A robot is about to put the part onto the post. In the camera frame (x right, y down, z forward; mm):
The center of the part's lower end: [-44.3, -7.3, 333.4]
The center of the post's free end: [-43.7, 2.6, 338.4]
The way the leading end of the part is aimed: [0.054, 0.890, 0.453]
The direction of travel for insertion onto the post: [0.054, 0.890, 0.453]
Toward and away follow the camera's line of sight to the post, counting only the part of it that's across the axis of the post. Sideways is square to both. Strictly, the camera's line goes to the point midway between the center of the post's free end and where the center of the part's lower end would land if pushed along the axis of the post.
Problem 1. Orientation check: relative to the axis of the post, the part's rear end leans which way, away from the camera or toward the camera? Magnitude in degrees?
0 deg

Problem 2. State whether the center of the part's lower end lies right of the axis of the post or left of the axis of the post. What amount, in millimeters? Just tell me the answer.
0 mm

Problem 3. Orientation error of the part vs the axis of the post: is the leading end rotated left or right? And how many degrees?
0 deg
